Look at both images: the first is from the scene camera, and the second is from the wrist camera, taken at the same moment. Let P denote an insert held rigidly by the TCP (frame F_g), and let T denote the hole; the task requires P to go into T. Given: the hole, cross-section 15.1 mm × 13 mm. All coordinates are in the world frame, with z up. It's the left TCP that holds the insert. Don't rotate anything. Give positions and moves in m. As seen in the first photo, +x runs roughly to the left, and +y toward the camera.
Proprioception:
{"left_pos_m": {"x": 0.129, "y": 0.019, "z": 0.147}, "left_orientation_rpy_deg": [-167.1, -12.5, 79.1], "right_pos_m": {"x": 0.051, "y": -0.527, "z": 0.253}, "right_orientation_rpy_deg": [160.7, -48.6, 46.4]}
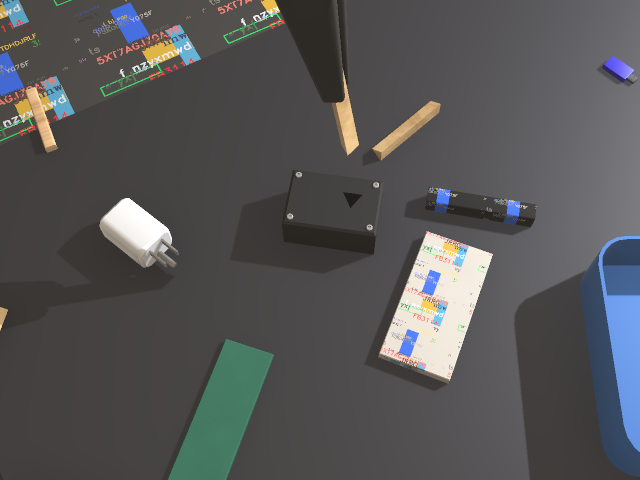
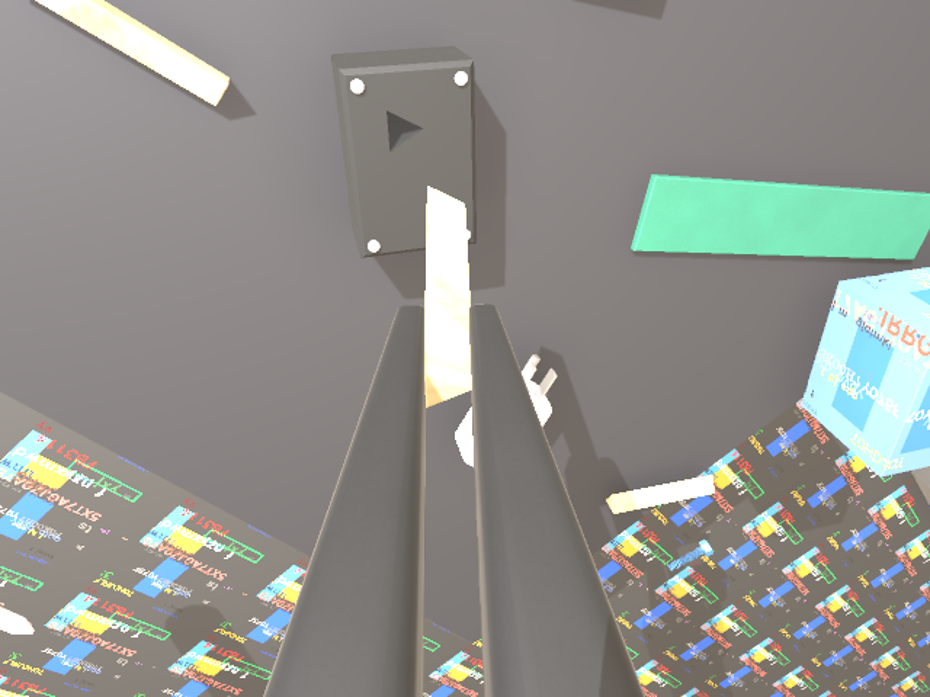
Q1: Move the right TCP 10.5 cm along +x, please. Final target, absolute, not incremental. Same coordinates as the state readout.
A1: {"x": 0.156, "y": -0.527, "z": 0.253}
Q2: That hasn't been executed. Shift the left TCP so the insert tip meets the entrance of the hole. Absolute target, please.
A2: {"x": 0.126, "y": 0.020, "z": 0.081}
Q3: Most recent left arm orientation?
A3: [-167.1, -12.5, 79.1]
